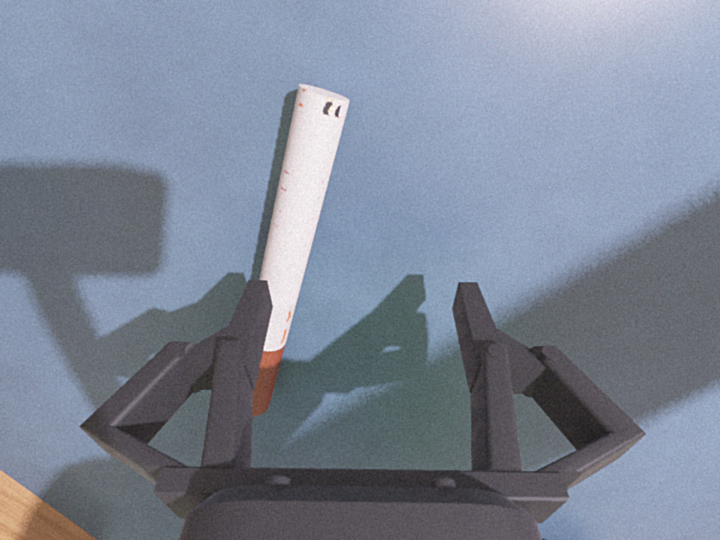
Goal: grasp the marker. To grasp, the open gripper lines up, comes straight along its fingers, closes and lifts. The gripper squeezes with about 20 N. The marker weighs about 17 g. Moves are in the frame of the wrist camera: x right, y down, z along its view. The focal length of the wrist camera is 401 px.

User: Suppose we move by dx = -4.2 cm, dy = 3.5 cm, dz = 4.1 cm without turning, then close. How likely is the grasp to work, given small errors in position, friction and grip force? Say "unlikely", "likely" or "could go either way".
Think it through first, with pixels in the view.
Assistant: Open fingertips: [197, 365] and [340, 367]
Their height above the table: 0.5 cm
Way in: clear.
The fingers overlap it by 1.3 cm from their tips.
Width at the pads: 1.9 cm
Once gripped, the pads press on it head-on.
Weight: about 17 g
Center of mass: [280, 280]
The pads can hold that.
Answer: likely

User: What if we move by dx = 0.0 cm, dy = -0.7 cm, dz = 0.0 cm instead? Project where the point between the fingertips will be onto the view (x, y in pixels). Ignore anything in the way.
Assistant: [362, 273]
